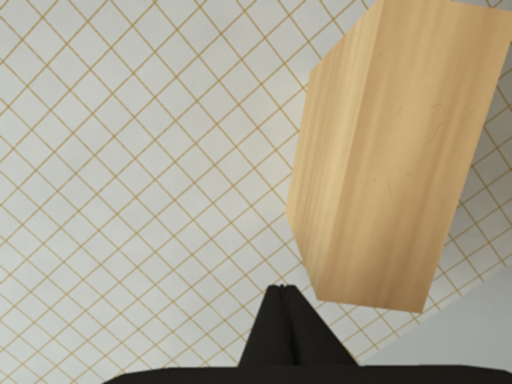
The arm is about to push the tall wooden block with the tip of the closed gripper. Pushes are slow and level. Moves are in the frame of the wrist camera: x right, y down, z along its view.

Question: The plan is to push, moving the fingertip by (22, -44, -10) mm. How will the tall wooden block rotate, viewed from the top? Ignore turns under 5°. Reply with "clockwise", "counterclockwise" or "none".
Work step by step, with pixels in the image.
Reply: The push goes from (281, 296) to (333, 206).
In the image, it goes mostly up.
The center of mass is at (349, 157). Projected to the push's height, it's at (333, 153).
The push's line passes right of the center of mass.
Pushing up, right of the center of mass, turns it counterclockwise.
Answer: counterclockwise

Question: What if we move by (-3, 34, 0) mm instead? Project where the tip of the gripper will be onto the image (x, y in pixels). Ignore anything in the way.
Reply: (274, 365)
